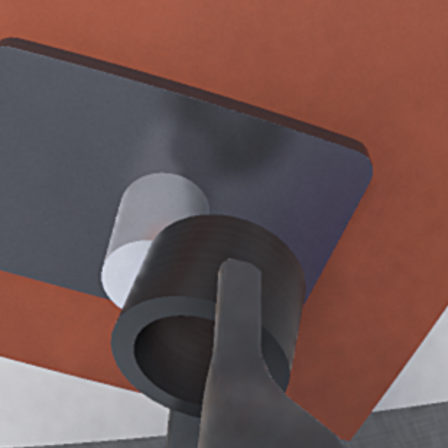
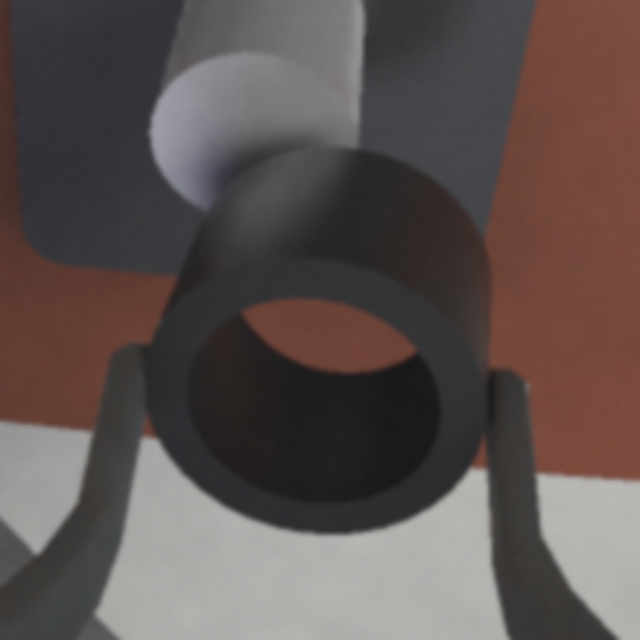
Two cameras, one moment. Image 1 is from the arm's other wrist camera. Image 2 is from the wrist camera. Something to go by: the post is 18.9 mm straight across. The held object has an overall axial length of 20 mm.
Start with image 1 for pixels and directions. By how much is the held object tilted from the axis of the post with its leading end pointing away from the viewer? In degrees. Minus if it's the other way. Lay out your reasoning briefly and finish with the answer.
If it were straight, the held object would be seen about 40° from end-on
It's seen about 44° from end-on
Its tail end leans 44 - 40 = 4° away from the viewer, so its leading end points toward the viewer
Answer: -4
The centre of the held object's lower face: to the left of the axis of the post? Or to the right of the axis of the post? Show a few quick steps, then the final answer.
Leading end at (224, 279), post at (152, 281)
Gap along the axis ≈ 5.3 mm
Pushed straight on, it lands at (225, 260)
Its miss has a component of 70.4 px to the right
Scale that way ≈ 5.54 px/mm
Offset = 70.4 / 5.54 = 12.7 mm
Answer: Right
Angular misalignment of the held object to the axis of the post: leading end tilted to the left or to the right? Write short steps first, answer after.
Leading end at (224, 279)
10 mm back along its center line: (212, 320)
If it were straight, that would be at (222, 318)
The difference has a component of 10.1 px to the left
At about 6.18 px/mm, that's 10.1 / 6.18 = 1.6 mm
Its tail end leans asin(1.6 / 10) = 9° that way, so its leading end points to the right
Answer: Right
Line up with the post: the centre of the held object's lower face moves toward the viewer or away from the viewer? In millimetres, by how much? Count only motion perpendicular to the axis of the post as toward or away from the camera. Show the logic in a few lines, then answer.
Image 1: leading end at (224, 279), post at (152, 281)
Image 2: leading end at (340, 281), post at (253, 141)
Let g be the gap along the axis, d the offset away from image 1's camera, and s the offset to the right in image 1
s ≈ 12.7 mm
In image 1 it looks -2.6 mm out along the axis: 0.65 g + 0.76 d - 0.06 s = -2.6
In image 2 it looks 10.0 mm across the axis (right is positive): -0.97 d + 0.26 s = 10.0
Solving: g = 5.2 mm, d = -6.9 mm
Answer: Away, 6.9 mm
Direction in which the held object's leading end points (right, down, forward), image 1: [0.19, -0.67, 0.71]
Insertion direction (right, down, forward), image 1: [0.02, -0.65, 0.76]
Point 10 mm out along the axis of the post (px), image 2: (243, 208)
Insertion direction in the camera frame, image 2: [0.02, -0.65, 0.76]
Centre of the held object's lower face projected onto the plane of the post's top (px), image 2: (343, 246)
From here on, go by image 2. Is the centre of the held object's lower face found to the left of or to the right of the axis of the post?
Right
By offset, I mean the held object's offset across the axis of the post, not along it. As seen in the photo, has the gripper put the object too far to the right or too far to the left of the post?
It has put it too far to the right.
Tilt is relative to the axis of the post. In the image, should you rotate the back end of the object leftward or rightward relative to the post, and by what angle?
Rightward, 6°
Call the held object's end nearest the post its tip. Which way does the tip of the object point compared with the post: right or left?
Right
